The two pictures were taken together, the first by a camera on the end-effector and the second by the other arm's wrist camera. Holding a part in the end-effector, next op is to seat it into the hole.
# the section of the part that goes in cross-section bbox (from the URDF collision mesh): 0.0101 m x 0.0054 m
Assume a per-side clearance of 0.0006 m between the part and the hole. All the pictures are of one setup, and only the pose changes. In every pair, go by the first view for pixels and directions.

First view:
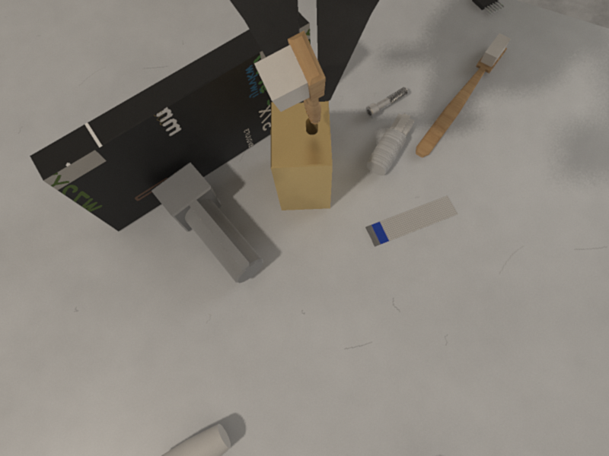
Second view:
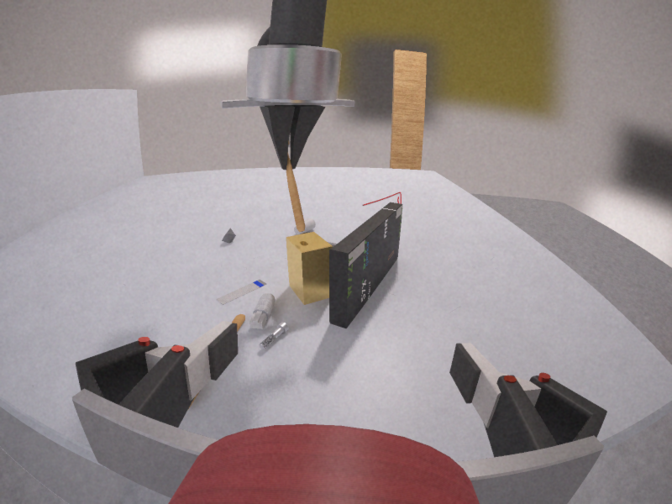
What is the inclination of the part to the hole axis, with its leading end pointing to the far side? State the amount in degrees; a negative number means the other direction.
30

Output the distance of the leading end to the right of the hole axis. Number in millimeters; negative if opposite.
0.9
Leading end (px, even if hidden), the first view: (313, 115)
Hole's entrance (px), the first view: (311, 125)
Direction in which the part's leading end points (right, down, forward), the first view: [0.03, -0.17, 0.98]

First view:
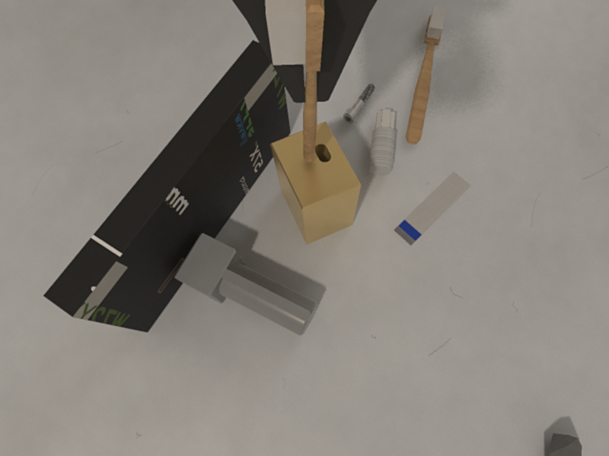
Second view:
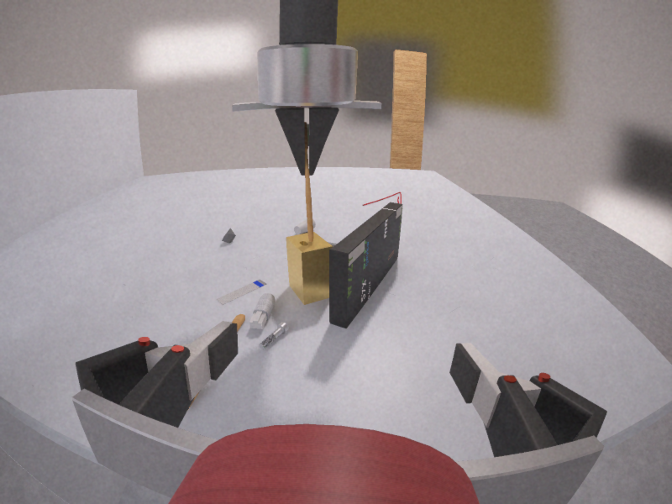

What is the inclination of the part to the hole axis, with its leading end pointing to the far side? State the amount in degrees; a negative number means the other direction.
12

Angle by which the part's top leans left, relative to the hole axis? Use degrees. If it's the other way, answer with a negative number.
-2

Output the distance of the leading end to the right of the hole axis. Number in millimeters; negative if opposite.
-7.1
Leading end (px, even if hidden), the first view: (308, 155)
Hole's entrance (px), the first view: (322, 153)
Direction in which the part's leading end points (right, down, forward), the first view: [0.00, 0.14, 0.99]

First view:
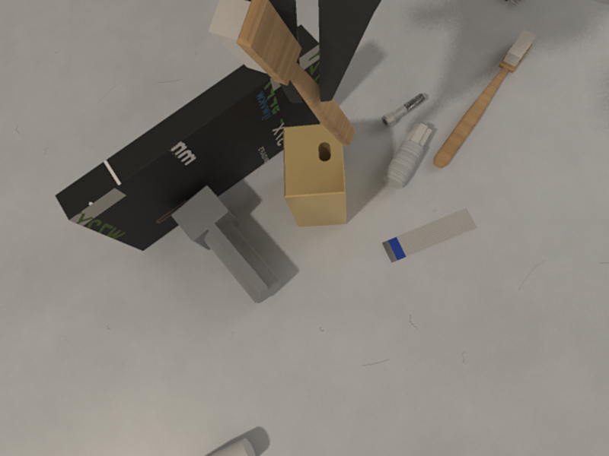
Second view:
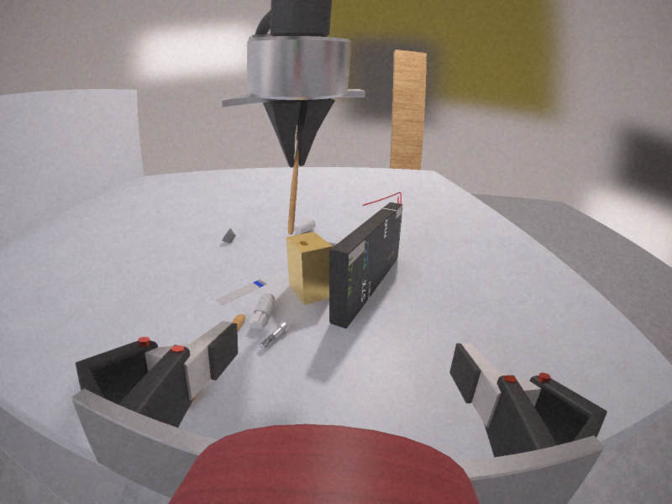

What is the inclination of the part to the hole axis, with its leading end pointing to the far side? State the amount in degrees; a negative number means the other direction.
14

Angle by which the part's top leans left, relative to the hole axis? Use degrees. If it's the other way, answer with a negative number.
12

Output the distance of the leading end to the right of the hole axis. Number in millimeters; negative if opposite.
13.3
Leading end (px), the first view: (349, 137)
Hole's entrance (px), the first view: (324, 151)
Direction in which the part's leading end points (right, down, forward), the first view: [0.31, 0.02, 0.95]

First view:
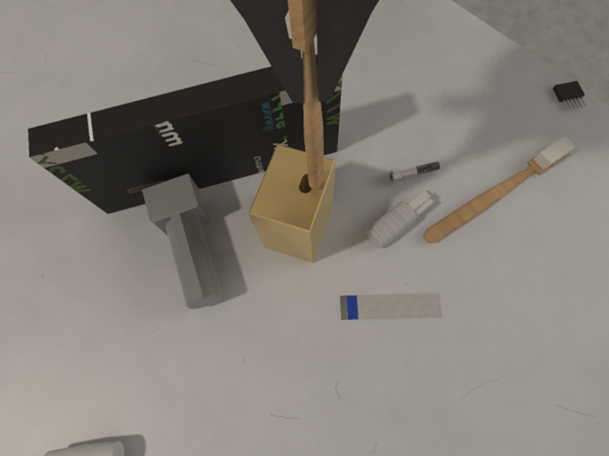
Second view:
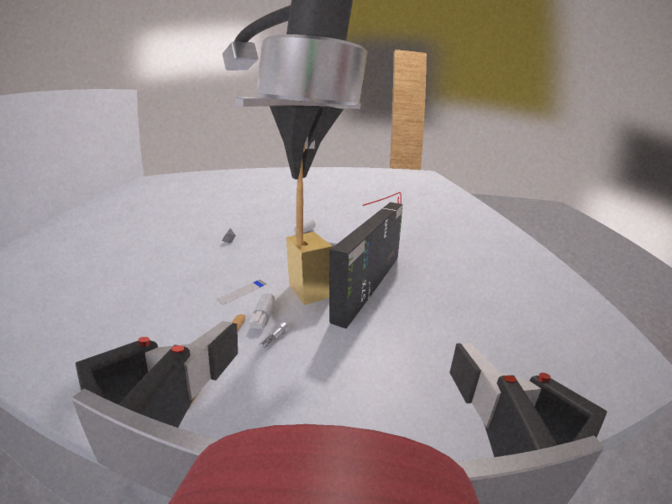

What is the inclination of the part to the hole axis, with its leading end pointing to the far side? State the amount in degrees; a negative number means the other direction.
-2

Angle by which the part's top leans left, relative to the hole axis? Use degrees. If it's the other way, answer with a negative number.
1

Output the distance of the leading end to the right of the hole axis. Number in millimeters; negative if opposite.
5.0
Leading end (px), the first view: (316, 183)
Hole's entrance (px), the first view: (306, 183)
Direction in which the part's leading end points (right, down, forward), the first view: [0.06, 0.38, 0.93]

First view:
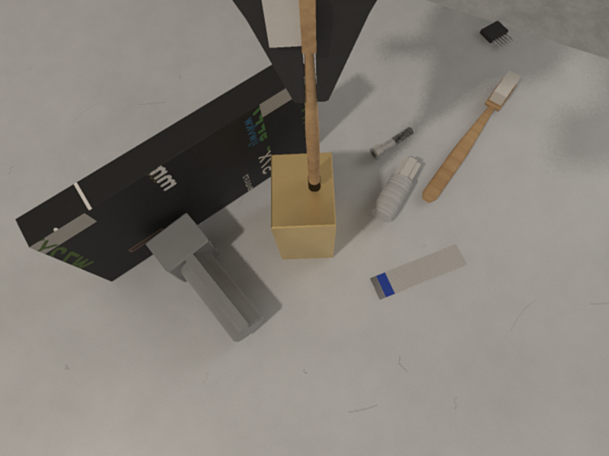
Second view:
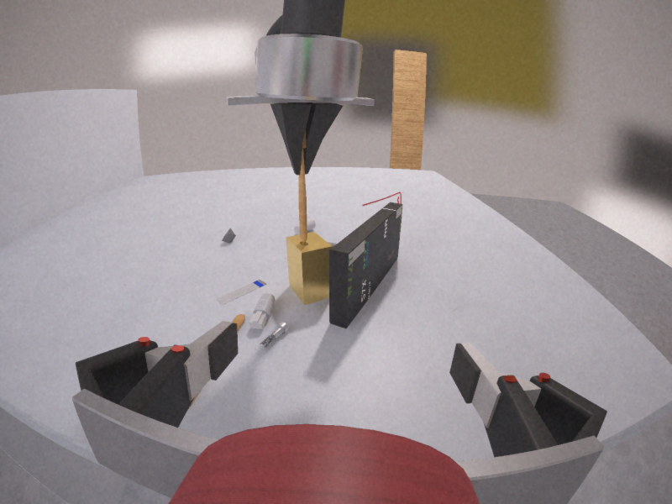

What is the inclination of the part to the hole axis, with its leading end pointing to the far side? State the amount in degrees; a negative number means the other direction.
0

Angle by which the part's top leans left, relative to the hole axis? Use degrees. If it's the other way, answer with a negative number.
0

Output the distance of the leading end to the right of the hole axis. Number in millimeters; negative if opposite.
0.0
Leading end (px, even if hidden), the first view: (314, 179)
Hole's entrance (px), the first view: (314, 181)
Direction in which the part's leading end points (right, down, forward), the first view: [0.04, 0.34, 0.94]
